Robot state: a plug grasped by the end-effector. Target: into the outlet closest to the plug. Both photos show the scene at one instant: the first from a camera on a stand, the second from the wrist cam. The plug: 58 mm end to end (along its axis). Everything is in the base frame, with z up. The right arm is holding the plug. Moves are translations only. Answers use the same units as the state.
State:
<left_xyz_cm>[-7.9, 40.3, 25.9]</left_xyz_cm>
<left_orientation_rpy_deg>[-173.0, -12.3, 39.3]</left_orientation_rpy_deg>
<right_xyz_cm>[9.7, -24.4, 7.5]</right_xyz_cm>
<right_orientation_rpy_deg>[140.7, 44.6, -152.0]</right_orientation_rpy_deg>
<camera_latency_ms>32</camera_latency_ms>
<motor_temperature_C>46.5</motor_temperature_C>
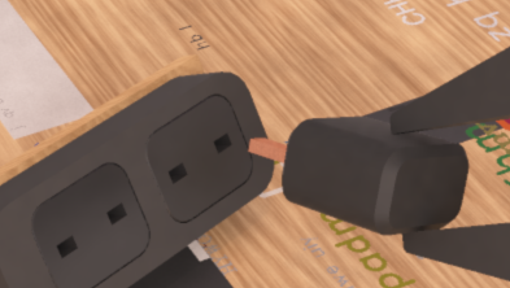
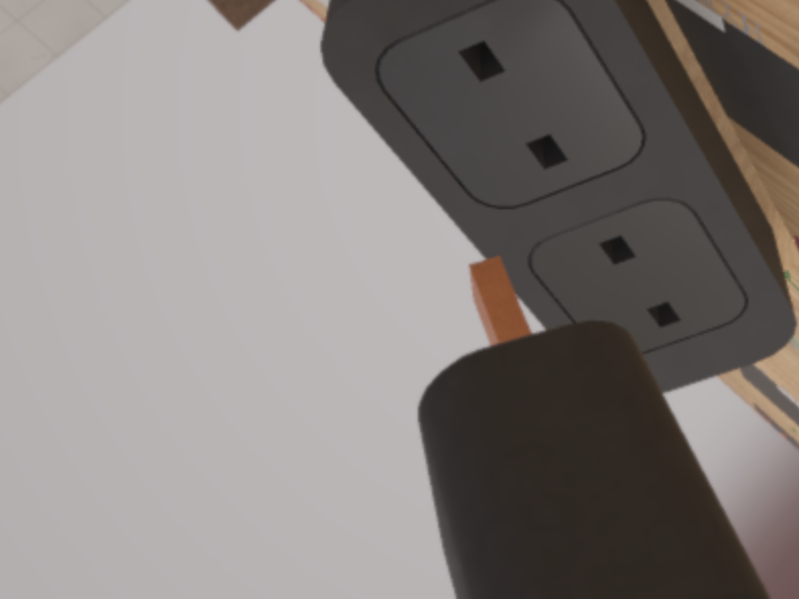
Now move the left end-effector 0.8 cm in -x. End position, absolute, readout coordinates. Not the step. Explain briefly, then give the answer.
Now at [-7.9, 40.3, 25.9]
Move by [-0.8, 0.0, 0.0]
x: -7.9 - 0.8 = -8.7
y: 40.3 + 0.0 = 40.3
z: 25.9 + 0.0 = 25.9
Answer: [-8.7, 40.3, 25.9]
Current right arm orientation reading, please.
[140.7, 44.6, -152.0]
